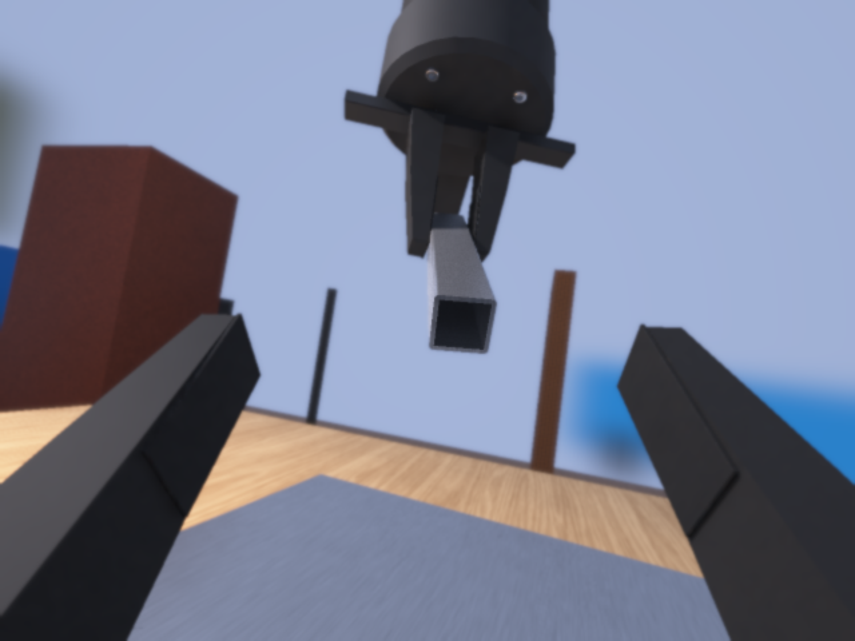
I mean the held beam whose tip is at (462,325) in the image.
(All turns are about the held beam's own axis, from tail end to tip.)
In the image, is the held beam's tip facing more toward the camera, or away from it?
toward
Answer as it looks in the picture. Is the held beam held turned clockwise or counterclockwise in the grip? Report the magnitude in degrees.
6° counterclockwise
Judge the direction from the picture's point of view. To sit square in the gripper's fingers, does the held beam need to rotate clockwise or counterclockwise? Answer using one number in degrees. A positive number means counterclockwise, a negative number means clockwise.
-6
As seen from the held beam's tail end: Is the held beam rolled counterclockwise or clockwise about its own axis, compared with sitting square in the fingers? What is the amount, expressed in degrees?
6° clockwise
